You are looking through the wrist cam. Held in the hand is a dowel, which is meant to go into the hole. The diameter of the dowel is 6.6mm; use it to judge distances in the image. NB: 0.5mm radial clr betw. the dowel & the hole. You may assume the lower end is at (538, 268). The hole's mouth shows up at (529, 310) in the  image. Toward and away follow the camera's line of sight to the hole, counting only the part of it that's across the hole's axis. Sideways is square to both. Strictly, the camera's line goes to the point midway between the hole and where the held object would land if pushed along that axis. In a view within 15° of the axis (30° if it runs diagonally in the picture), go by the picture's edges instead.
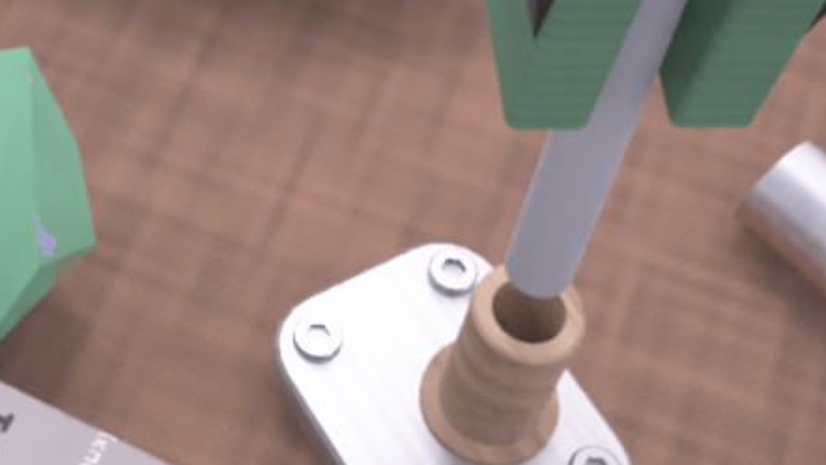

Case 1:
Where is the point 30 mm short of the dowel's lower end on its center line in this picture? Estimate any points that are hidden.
(609, 81)
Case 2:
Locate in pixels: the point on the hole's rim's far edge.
(542, 281)
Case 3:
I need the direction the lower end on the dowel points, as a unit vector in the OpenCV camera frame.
[0.02, 0.62, 0.78]
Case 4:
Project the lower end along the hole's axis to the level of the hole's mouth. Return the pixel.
(522, 306)
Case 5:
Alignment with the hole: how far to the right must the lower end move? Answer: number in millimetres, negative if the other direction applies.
0.8
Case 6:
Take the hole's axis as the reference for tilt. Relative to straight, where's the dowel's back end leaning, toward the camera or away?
It's leaning away from the camera.
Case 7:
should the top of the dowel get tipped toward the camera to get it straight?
yes
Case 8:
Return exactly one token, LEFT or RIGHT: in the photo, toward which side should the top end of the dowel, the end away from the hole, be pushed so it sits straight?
RIGHT
